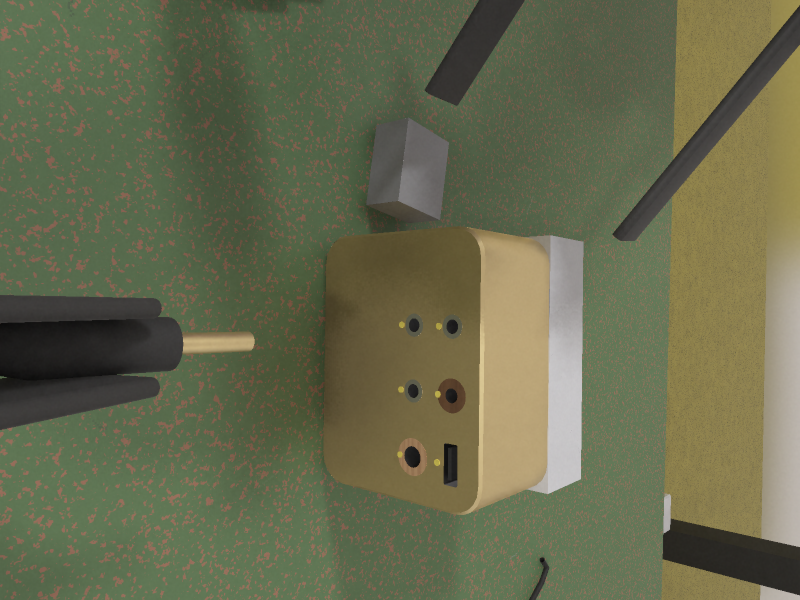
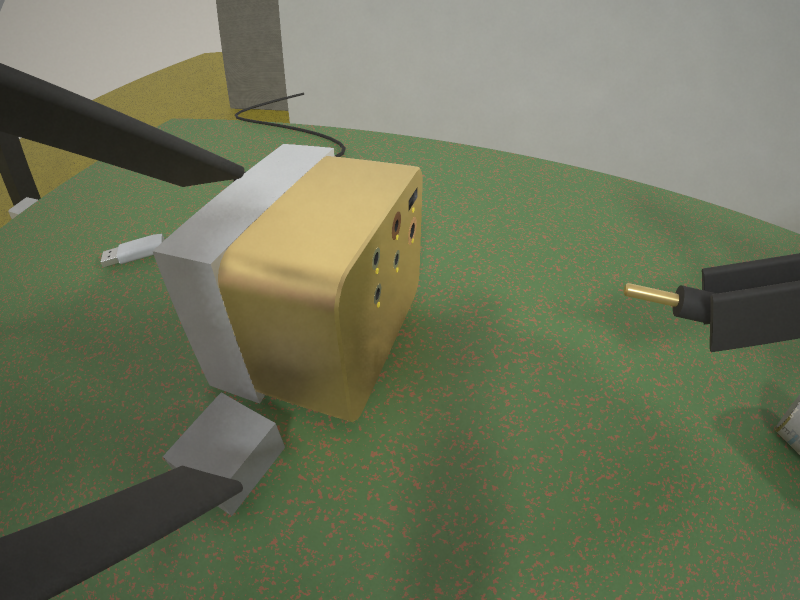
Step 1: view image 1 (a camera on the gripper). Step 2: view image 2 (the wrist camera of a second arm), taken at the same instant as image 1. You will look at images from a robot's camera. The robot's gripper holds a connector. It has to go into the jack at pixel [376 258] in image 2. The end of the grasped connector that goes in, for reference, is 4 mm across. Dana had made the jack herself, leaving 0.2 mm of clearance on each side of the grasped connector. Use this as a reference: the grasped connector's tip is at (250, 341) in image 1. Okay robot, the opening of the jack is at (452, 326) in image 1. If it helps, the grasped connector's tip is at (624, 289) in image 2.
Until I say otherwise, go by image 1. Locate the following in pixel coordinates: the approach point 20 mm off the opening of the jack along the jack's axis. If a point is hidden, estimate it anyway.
(409, 327)

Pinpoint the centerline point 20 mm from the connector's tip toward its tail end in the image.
(158, 344)

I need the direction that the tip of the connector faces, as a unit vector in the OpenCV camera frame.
[0.64, 0.02, 0.77]

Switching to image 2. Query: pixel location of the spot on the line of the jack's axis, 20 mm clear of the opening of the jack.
(436, 270)

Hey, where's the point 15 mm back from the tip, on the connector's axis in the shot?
(669, 298)

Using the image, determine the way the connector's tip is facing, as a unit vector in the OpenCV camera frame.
[-0.95, -0.19, 0.25]

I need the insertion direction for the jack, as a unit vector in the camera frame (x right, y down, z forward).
[-0.95, -0.20, 0.23]

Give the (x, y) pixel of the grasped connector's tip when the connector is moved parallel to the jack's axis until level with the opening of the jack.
(377, 239)

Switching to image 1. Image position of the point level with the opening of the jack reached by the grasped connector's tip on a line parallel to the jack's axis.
(470, 332)

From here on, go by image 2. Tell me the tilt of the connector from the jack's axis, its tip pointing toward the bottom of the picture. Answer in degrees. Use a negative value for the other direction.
1

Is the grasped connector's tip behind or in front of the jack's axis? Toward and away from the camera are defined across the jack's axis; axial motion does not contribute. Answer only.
In front

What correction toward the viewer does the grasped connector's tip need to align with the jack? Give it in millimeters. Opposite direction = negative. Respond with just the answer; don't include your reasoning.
-2.7

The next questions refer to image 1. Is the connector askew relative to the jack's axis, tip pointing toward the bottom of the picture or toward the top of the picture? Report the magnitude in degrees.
0°
